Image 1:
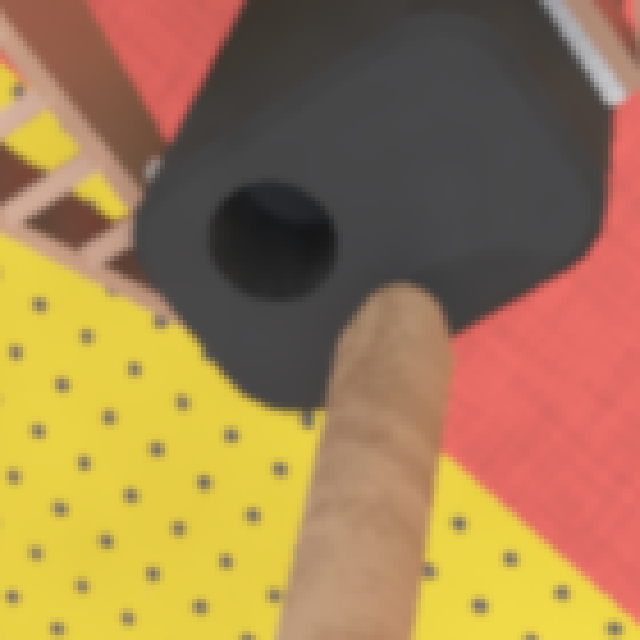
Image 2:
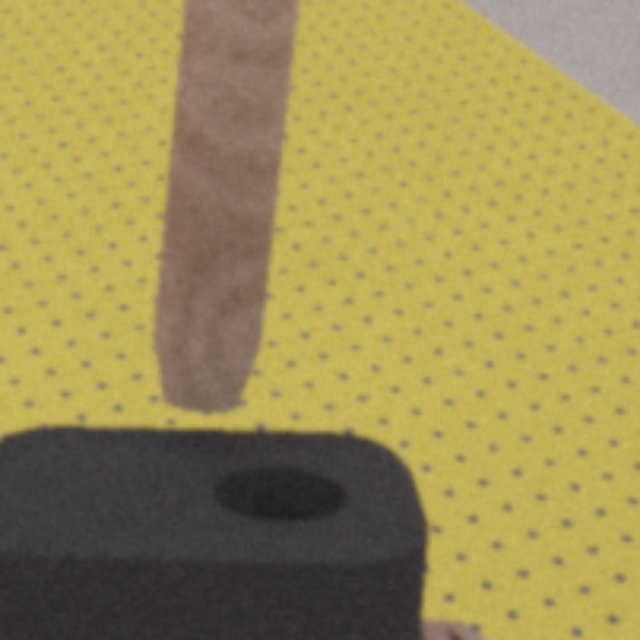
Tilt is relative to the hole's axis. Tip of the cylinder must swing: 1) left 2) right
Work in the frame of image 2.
2
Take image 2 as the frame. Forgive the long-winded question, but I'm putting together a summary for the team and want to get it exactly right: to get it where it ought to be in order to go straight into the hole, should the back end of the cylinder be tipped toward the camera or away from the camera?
Toward
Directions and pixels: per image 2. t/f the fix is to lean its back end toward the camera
true
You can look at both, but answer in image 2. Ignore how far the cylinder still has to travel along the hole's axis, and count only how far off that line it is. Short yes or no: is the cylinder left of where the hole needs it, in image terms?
Yes
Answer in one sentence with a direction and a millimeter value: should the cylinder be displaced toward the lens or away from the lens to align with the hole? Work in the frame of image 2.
It should be displaced 9 mm toward the lens.
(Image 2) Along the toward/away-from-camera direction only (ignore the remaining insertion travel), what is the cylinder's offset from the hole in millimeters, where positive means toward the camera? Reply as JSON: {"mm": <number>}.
{"mm": -9}
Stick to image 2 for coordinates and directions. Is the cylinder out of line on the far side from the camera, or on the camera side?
On the far side from the camera, 9 mm.
